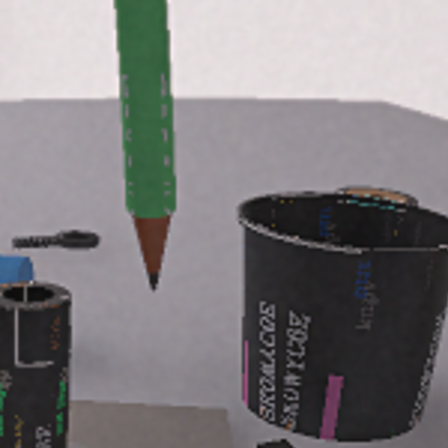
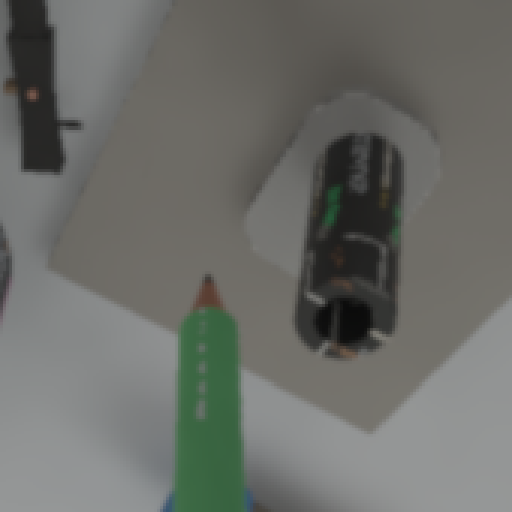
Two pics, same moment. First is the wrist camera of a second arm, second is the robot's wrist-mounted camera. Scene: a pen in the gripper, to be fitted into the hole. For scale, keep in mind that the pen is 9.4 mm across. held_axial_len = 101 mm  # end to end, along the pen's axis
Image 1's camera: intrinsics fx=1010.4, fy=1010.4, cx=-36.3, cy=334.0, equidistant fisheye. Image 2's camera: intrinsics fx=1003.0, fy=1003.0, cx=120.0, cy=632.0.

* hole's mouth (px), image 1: [28, 293]
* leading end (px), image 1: [153, 289]
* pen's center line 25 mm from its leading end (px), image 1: [149, 168]
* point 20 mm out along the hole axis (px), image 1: [28, 192]
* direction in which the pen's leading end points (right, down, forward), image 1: [0.11, 0.87, 0.48]
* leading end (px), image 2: [208, 276]
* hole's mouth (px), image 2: [344, 321]
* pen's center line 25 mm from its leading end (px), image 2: [208, 364]
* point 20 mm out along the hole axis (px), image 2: [336, 403]
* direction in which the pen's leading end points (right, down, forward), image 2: [0.05, -0.76, 0.65]
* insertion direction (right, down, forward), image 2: [0.18, -0.82, 0.55]
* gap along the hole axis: 1 mm
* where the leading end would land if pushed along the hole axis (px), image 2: [208, 273]
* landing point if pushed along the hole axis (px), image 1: [153, 293]
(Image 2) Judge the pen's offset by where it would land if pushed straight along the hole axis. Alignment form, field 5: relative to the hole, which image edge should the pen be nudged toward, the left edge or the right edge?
Right edge
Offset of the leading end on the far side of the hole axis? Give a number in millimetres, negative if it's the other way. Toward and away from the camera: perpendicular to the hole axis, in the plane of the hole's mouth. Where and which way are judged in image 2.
-6
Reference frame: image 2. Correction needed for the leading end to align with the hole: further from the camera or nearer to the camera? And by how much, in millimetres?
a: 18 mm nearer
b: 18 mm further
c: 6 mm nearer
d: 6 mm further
d
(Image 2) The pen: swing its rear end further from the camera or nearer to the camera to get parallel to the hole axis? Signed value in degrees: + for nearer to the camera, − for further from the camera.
-7
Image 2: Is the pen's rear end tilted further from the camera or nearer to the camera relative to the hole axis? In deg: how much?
nearer, 7°
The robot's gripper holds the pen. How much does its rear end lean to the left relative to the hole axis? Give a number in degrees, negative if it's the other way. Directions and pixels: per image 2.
-7
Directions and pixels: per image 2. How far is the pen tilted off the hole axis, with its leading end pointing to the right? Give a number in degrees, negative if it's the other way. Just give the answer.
-7
